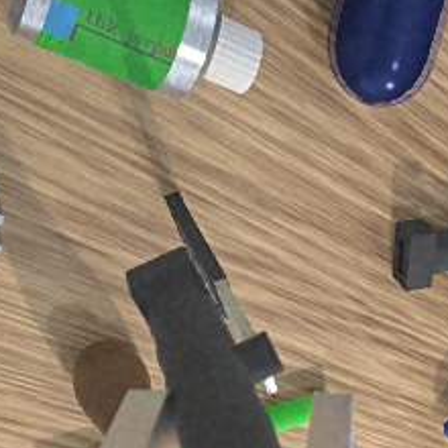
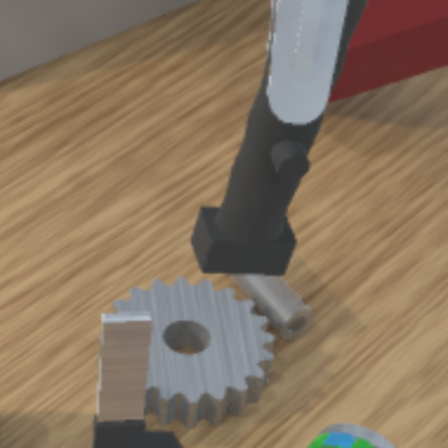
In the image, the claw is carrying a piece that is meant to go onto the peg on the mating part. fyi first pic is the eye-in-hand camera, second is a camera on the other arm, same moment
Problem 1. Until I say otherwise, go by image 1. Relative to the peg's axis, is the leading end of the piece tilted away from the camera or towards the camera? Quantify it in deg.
away, 9°

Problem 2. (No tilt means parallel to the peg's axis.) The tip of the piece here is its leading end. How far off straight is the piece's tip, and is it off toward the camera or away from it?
9°, away from the camera

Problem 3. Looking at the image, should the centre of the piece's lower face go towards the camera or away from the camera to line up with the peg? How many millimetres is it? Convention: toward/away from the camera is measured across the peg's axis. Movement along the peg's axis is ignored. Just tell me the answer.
away, 24.8 mm

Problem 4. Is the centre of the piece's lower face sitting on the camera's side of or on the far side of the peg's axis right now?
camera's side

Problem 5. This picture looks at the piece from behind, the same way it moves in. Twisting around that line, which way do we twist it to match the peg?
Clockwise.

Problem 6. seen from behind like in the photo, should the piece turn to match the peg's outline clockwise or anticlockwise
clockwise

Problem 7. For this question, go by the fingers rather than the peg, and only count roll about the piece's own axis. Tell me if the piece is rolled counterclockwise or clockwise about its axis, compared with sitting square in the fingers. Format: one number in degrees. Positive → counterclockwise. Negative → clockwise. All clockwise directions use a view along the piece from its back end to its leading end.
20

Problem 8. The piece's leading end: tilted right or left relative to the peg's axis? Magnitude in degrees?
right, 1°

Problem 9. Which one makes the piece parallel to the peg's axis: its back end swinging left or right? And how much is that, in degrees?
right, 1°

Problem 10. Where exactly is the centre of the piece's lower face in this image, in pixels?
(180, 306)

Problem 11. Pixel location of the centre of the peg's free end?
(268, 374)

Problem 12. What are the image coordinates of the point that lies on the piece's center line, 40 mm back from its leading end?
(219, 413)

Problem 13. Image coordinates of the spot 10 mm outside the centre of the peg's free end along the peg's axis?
(283, 402)

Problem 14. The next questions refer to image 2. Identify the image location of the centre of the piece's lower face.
(237, 258)

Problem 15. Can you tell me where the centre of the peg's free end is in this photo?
(127, 314)

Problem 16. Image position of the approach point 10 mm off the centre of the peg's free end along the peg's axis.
(129, 278)

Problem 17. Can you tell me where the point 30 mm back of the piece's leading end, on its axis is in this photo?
(278, 137)

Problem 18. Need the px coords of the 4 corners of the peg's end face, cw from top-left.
(105, 313), (148, 311), (149, 315), (106, 317)

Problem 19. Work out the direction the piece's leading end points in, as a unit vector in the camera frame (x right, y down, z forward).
[-0.19, 0.64, 0.74]

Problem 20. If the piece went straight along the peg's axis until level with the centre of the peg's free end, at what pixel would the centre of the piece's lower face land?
(234, 275)

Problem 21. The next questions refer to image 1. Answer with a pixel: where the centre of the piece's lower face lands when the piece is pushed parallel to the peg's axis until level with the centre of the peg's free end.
(174, 293)

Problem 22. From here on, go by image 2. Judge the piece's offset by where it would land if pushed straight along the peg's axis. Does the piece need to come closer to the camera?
Yes.

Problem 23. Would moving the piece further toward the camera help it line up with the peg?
Yes
